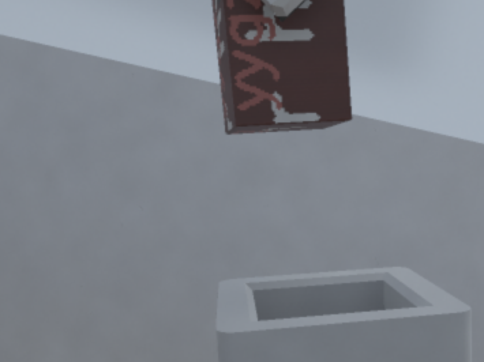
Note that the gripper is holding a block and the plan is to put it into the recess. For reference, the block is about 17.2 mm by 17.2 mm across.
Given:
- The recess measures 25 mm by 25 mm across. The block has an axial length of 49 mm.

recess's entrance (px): (329, 293)
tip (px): (285, 127)
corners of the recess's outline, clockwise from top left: (251, 283), (383, 273), (423, 304), (258, 318)
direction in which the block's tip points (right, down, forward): [0.07, 0.98, 0.17]
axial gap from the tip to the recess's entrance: 27.4 mm
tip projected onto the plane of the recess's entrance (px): (294, 296)
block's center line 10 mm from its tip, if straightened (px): (281, 61)

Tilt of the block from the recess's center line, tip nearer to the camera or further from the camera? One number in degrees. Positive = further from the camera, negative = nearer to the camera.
-1

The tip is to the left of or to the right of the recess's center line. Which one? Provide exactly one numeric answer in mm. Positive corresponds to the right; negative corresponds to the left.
-5.9

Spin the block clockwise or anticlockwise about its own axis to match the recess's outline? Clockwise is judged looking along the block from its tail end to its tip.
clockwise

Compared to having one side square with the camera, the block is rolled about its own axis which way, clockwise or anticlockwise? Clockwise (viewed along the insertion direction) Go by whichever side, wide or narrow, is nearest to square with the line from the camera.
anticlockwise

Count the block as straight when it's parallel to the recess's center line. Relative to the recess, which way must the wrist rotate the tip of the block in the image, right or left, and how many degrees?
Left, 2 degrees

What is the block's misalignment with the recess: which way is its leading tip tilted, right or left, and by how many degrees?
Right, 2 degrees
